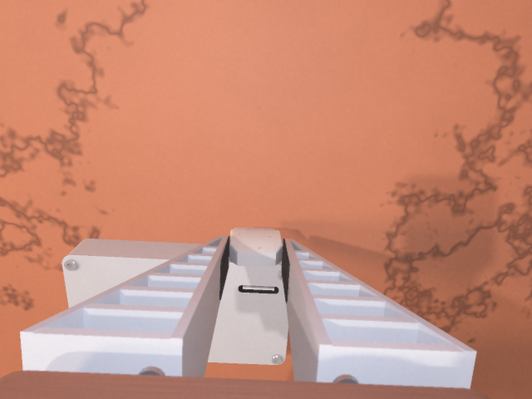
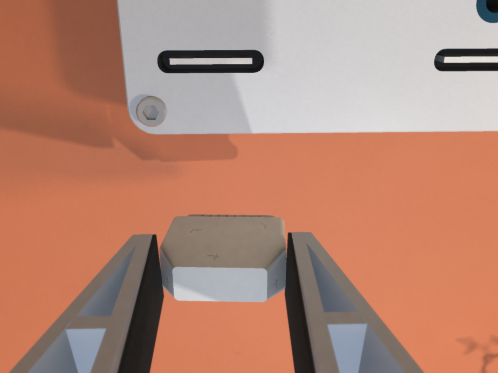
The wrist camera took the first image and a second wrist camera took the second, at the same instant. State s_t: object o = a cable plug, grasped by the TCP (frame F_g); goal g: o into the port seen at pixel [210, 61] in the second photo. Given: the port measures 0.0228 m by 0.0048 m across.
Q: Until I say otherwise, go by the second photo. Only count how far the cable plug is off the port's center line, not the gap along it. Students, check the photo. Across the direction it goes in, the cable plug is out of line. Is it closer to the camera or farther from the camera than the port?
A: Farther
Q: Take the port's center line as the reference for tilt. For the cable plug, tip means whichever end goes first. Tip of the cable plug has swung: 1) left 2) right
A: 2
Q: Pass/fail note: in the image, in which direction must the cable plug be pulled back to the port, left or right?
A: Left
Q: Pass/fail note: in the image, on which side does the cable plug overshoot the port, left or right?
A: Right
